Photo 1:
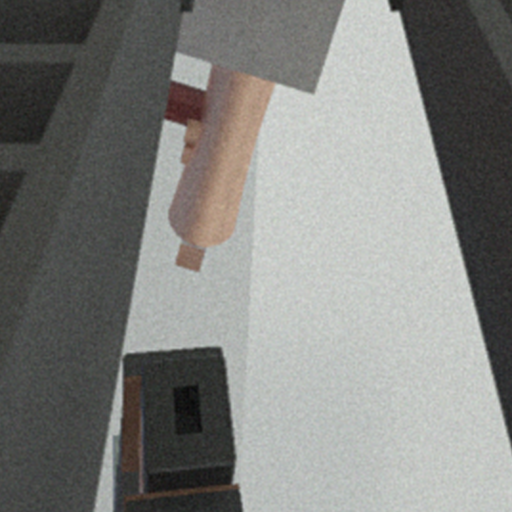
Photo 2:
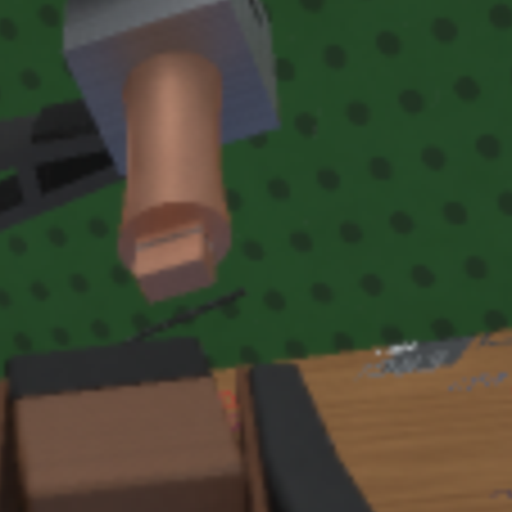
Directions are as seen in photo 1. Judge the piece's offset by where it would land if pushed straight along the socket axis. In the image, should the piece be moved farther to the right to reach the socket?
Yes
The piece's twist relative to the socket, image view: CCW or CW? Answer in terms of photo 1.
CW
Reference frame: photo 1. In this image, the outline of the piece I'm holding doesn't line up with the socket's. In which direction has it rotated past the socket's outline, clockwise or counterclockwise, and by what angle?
Clockwise, 19°.
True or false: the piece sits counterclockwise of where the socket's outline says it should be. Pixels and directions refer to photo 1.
False.
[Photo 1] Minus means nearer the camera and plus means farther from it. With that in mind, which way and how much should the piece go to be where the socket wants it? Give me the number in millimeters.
-10.8 mm
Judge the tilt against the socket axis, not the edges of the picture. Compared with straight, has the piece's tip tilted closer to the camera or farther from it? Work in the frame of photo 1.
Closer to the camera.
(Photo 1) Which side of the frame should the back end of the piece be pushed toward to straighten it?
Left
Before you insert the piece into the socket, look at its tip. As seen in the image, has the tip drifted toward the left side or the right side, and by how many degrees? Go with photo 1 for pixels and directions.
The left side, 9 degrees
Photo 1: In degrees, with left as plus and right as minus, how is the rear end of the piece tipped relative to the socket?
-9°
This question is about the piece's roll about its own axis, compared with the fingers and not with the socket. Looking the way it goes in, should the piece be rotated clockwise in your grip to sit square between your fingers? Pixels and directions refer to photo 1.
No
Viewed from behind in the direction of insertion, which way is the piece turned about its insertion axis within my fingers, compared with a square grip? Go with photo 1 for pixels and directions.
Clockwise
